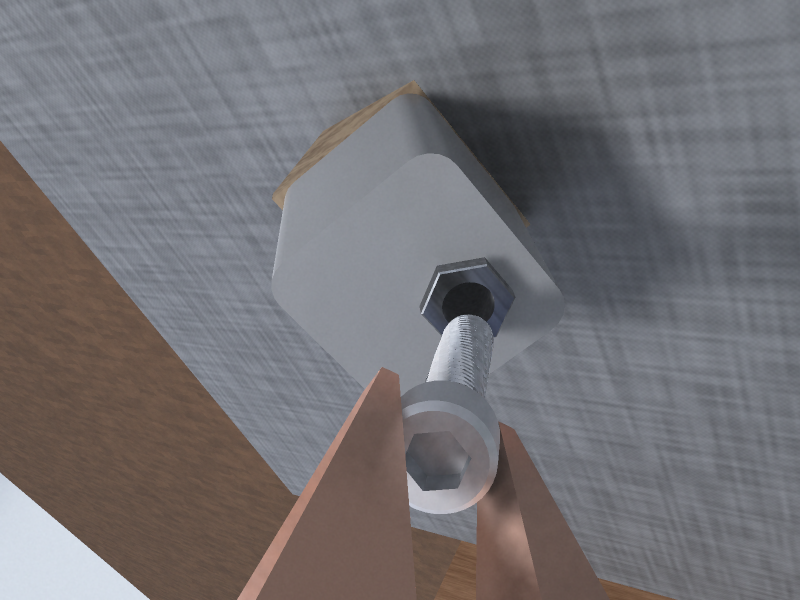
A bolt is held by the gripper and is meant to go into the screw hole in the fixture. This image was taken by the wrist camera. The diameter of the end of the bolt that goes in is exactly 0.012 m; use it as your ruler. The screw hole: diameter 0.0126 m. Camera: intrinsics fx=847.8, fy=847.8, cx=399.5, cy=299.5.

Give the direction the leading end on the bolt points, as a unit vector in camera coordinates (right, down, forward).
[0.15, -0.22, 0.96]
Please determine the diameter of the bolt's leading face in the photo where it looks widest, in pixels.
50 px
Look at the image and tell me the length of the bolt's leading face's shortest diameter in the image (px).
47 px
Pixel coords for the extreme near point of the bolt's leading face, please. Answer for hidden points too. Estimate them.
(462, 314)
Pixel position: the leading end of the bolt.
(468, 338)
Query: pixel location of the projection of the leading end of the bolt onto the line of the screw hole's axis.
(473, 321)
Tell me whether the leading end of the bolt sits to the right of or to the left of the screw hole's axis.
left
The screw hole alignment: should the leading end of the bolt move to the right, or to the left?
right
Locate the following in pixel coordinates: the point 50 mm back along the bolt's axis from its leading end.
(448, 413)
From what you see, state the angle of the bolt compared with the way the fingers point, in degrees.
23°
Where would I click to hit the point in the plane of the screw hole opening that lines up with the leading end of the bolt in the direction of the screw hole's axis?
(464, 322)
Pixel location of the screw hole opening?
(468, 306)
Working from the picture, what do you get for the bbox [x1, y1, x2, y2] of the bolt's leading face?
[443, 314, 493, 361]
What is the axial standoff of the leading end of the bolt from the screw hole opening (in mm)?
7.6 mm
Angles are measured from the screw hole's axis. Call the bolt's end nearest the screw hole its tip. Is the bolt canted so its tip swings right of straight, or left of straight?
Right
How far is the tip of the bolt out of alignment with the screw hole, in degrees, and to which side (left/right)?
8 degrees, right
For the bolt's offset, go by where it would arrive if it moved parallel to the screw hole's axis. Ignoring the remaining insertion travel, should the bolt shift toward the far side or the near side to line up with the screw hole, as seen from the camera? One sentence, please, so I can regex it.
It should shift toward the near side.
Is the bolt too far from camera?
Yes
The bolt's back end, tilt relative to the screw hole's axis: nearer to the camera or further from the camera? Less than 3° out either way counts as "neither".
nearer
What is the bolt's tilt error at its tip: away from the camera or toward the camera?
The tip is off by 17° away from the camera.
